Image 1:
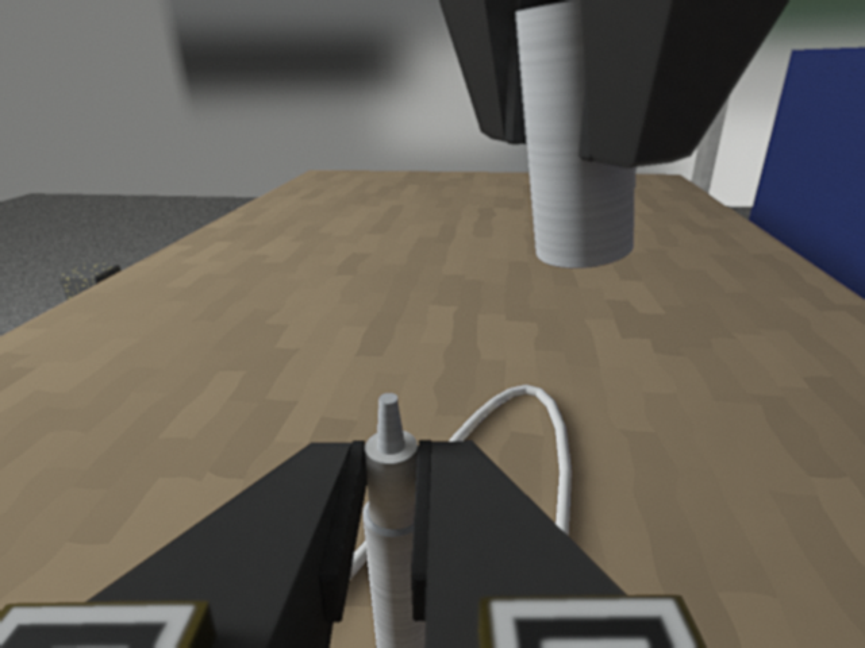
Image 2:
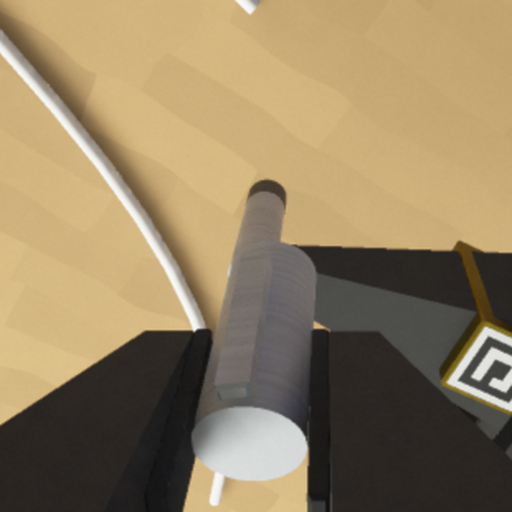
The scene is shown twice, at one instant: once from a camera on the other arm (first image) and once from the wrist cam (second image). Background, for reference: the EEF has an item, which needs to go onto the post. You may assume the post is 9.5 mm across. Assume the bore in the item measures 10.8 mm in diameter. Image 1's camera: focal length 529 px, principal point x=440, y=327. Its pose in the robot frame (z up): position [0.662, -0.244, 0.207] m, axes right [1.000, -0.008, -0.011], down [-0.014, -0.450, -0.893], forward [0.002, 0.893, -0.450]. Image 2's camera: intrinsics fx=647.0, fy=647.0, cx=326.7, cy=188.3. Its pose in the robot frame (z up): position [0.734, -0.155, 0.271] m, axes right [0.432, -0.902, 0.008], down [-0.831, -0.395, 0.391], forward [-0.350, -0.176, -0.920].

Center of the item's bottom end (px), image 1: x=584, y=249
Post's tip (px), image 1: x=388, y=398
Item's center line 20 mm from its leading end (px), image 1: x=578, y=102
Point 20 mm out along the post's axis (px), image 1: x=380, y=280
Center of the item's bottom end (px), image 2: x=273, y=274
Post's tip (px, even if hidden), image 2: x=239, y=335
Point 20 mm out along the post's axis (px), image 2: x=226, y=402
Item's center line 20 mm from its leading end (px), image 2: x=259, y=371
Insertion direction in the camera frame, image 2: [0.00, -0.39, 0.92]
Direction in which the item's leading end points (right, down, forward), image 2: [0.02, -0.53, 0.85]
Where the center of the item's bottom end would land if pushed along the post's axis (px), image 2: x=282, y=212
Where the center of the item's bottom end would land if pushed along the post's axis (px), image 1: x=568, y=383
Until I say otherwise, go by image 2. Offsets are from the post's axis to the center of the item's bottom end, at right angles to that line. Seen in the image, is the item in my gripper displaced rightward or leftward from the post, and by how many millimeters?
Rightward, 4.0 mm
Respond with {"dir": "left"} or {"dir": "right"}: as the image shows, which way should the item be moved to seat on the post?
{"dir": "left"}
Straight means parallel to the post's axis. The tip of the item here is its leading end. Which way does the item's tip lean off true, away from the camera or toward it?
Toward
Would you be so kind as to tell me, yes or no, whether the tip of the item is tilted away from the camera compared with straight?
No
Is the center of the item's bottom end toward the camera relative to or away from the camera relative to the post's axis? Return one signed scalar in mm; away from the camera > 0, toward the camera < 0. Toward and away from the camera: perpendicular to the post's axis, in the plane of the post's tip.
-29.3
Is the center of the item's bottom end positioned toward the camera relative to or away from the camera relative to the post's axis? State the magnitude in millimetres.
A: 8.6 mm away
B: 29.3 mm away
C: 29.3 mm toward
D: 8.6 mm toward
C
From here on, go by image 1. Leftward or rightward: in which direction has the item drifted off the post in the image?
Rightward
